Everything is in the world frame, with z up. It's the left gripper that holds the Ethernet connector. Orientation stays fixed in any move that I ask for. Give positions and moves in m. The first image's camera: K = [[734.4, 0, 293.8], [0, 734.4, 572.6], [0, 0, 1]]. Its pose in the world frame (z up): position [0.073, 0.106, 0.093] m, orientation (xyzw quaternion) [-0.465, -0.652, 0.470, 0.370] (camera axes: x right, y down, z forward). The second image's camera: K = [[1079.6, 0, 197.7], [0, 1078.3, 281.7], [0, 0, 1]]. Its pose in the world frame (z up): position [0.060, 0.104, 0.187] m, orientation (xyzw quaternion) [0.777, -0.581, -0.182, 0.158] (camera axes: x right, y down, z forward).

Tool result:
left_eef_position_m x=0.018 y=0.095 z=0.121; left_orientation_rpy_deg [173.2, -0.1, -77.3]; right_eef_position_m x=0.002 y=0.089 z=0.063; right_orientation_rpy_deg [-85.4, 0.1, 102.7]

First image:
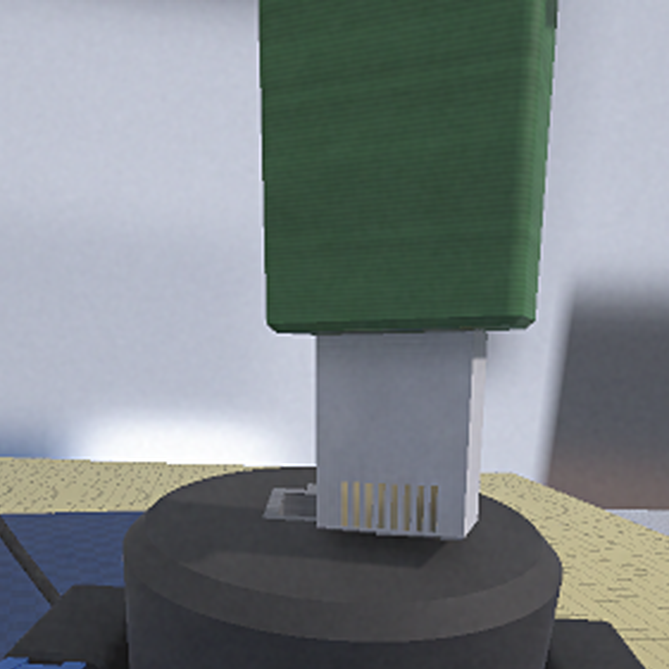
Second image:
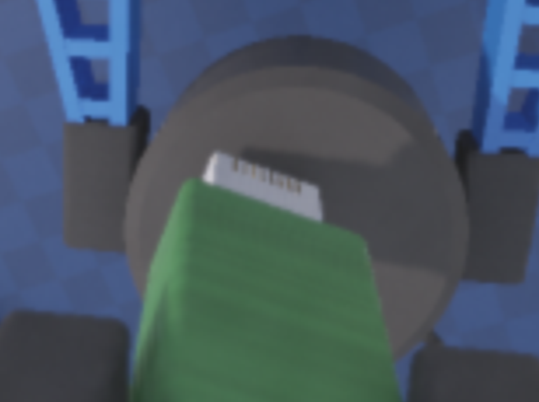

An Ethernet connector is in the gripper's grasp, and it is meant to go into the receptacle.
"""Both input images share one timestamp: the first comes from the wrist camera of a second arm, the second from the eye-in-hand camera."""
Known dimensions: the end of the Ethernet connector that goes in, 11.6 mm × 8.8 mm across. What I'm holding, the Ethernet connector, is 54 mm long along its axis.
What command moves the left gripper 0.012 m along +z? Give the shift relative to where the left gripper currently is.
x=0.000 y=0.000 z=0.012
